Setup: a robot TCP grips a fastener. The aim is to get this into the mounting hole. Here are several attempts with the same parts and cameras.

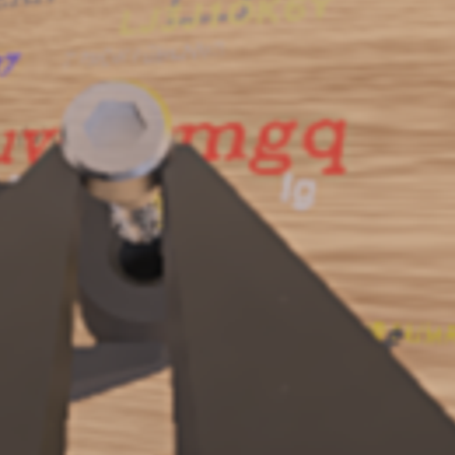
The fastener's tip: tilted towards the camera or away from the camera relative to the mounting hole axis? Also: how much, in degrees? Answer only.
away, 9°

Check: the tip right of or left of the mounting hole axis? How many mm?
left, 1.2 mm
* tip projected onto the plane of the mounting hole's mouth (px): x=138, y=261
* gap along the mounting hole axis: 19.9 mm

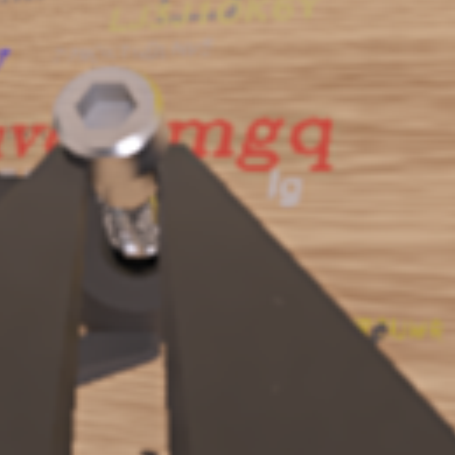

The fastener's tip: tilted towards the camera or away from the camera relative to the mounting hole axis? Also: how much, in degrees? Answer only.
towards, 1°
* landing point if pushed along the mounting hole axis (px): x=135, y=281
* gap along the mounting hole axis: 22.8 mm

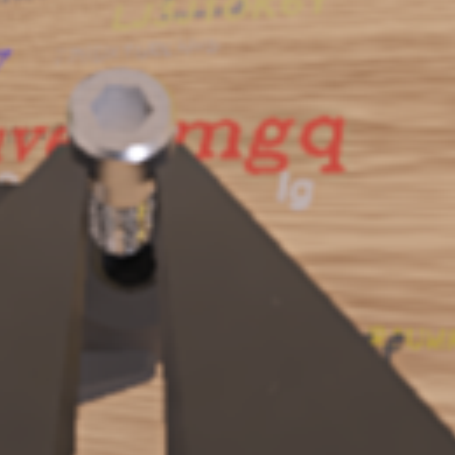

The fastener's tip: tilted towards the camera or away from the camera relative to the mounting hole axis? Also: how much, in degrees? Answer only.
0°

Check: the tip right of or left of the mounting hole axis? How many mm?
left, 1.6 mm
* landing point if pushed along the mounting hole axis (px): x=121, y=254
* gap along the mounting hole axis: 10.9 mm

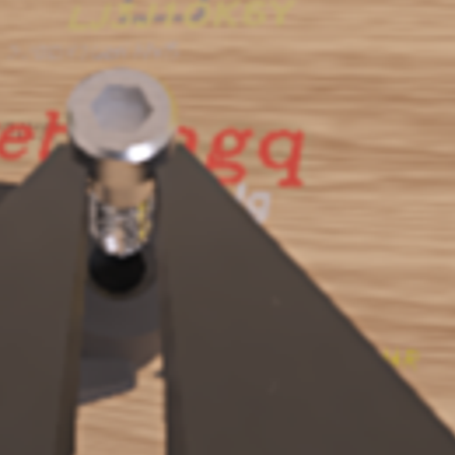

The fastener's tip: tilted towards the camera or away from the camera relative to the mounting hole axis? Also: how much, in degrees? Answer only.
away, 2°

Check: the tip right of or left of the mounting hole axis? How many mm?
left, 0.9 mm
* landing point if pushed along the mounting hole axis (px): x=117, y=245
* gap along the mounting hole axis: 6.8 mm

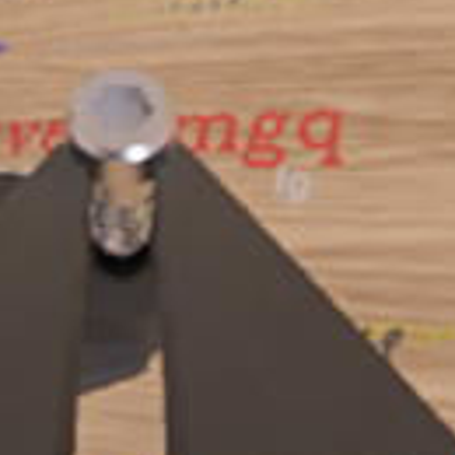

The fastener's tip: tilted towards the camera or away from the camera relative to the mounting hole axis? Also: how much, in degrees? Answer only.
0°

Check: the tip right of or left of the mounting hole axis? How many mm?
0.0 mm
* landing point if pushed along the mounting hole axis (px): x=121, y=245
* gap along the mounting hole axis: 6.7 mm

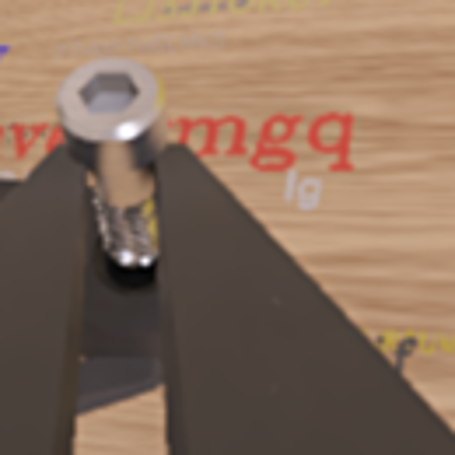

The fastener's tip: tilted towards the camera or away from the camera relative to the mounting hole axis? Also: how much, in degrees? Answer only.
towards, 8°

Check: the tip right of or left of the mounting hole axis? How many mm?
0.0 mm
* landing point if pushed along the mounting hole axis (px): x=135, y=248
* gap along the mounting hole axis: 2.9 mm

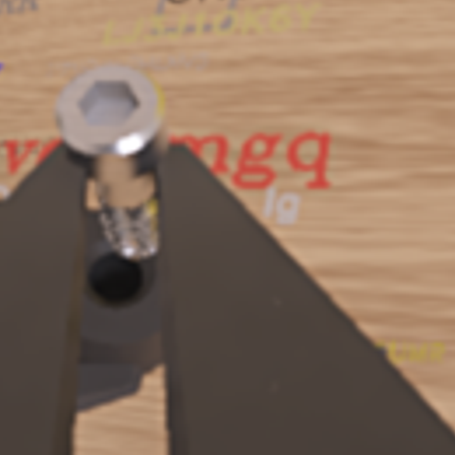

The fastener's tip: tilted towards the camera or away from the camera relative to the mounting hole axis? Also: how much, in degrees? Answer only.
towards, 2°

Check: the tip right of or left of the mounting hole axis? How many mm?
right, 3.5 mm
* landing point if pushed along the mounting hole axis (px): x=134, y=273
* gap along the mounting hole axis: 17.5 mm

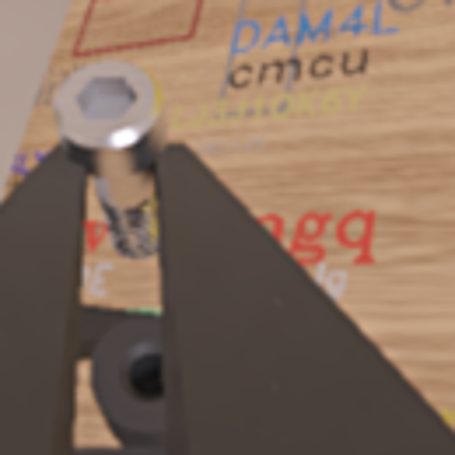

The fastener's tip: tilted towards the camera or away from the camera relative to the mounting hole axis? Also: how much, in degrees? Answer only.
towards, 3°

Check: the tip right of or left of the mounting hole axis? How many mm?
right, 3.6 mm
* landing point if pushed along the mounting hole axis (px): x=163, y=356
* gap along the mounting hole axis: 58.2 mm
